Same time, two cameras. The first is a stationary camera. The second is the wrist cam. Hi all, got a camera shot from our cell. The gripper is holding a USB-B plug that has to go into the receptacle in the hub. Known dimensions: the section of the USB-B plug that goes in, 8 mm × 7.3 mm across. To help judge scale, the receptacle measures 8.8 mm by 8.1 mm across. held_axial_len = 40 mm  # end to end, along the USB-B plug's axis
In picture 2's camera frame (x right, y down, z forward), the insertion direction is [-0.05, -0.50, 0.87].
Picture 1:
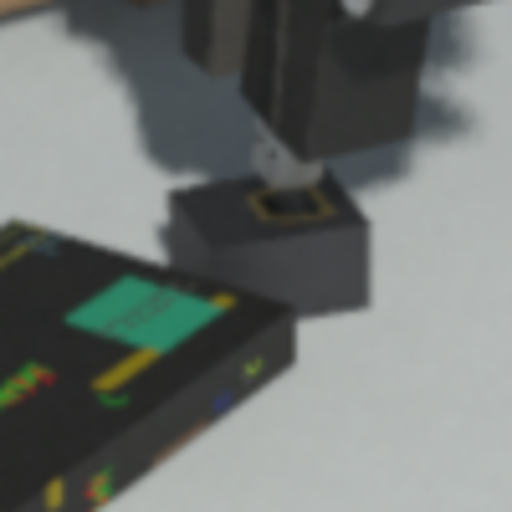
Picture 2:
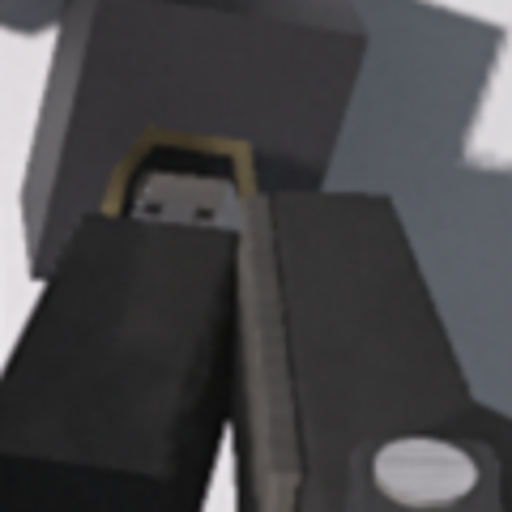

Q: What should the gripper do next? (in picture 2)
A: Tilt the USB-B plug's back end 17° right and 7° to the far side, pivoting on its tip. Turn it 12° clockwise, as seen from its back end. Shift the USB-B plug 1 mm to the far side. Then slide it straight in.
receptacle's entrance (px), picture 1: (289, 203)
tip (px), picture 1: (283, 169)
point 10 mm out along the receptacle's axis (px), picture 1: (288, 139)
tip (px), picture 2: (190, 221)
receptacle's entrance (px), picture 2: (181, 196)
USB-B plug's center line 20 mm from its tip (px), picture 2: (135, 363)
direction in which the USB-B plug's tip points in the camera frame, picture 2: [0.26, -0.46, 0.85]
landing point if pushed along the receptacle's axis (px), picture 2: (180, 185)
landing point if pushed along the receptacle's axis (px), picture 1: (283, 205)
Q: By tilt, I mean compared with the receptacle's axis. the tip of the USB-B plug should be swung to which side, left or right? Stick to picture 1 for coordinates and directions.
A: right
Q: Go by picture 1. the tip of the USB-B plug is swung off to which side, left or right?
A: left
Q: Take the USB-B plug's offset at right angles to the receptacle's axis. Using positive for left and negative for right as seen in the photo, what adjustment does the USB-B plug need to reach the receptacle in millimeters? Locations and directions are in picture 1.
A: -1 mm
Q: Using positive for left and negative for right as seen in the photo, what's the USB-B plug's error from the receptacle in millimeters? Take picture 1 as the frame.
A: +1 mm
